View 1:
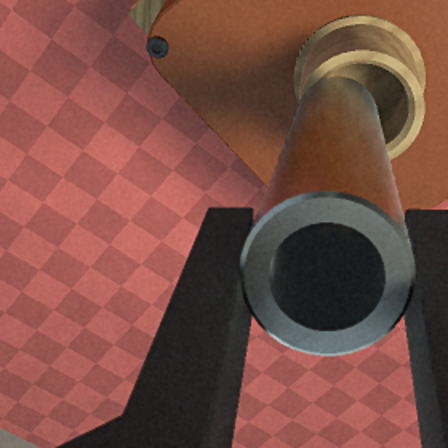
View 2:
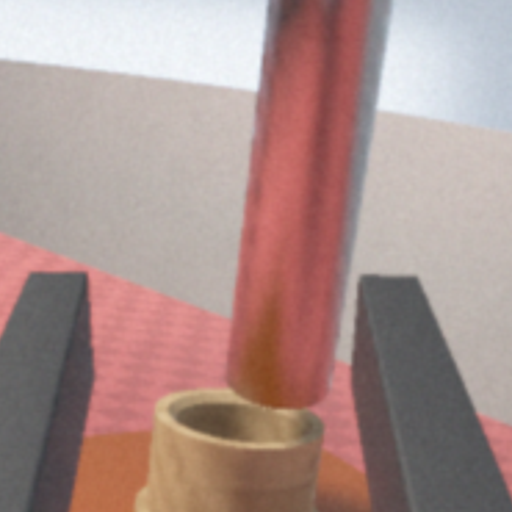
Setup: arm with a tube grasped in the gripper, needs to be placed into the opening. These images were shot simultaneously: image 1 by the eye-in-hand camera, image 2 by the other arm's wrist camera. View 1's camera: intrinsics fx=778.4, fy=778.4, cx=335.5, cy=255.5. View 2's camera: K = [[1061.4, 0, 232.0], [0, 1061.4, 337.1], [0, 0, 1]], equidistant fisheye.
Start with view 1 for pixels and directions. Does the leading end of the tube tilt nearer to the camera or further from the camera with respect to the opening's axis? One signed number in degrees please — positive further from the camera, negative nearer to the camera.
16
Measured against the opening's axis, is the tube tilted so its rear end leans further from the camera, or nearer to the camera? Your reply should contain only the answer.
Nearer
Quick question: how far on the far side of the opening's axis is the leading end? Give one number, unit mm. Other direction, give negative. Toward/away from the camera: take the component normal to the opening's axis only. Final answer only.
-3
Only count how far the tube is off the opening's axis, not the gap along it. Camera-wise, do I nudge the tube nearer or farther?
farther
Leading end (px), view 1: (337, 117)
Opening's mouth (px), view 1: (361, 111)
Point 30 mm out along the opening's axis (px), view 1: (365, 171)
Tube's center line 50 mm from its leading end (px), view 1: (334, 164)
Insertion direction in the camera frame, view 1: [0.00, -0.57, 0.82]
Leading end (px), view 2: (278, 379)
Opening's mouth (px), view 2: (240, 416)
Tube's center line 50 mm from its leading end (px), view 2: (316, 106)
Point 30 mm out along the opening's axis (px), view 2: (260, 252)
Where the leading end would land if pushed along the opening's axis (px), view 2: (271, 425)
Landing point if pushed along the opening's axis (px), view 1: (337, 101)
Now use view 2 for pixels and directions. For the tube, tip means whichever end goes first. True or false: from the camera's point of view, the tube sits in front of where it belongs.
True
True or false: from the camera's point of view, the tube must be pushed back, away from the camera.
True
